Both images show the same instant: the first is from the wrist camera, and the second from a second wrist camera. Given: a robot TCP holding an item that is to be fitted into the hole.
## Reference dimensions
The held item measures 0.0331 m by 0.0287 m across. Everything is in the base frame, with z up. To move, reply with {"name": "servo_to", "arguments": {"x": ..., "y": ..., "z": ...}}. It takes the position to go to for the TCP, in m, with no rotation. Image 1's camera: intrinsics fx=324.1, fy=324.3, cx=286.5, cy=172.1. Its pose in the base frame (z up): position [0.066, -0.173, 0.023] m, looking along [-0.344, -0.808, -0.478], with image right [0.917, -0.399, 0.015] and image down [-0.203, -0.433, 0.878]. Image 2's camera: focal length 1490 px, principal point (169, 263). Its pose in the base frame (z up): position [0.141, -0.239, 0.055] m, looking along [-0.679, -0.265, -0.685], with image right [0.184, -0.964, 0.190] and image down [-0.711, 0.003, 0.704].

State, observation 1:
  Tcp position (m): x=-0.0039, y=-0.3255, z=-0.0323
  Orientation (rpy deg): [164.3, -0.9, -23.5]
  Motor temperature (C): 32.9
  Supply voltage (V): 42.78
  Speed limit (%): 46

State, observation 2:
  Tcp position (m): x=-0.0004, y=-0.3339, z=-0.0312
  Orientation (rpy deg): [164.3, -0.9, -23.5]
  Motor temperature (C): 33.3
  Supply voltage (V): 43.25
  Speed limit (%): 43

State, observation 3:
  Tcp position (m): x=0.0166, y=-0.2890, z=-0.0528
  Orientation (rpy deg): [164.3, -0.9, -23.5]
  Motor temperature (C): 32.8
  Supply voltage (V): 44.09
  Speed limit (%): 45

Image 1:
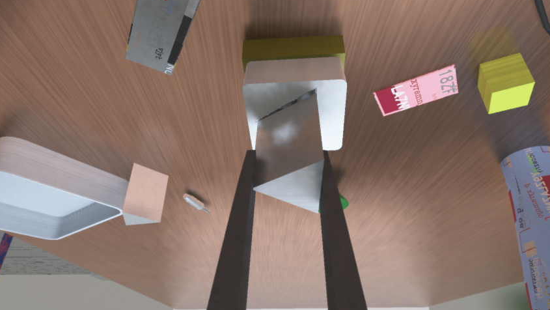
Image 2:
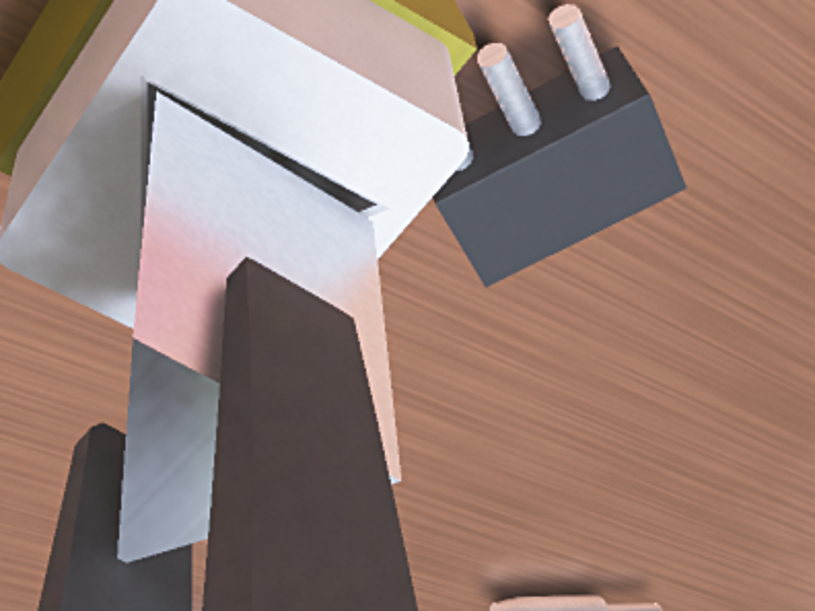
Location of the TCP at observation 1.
x=-0.0039, y=-0.3255, z=-0.0323

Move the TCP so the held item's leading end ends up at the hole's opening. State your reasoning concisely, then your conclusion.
Now at x=0.0166, y=-0.2890, z=-0.0528
Move by x=0.0001, y=-0.0003, z=-0.0012
x: 0.0166 + 0.0001 = 0.0167
y: -0.2890 - 0.0003 = -0.2893
z: -0.0528 - 0.0012 = -0.0540
Answer: {"name": "servo_to", "arguments": {"x": 0.0167, "y": -0.2893, "z": -0.0540}}
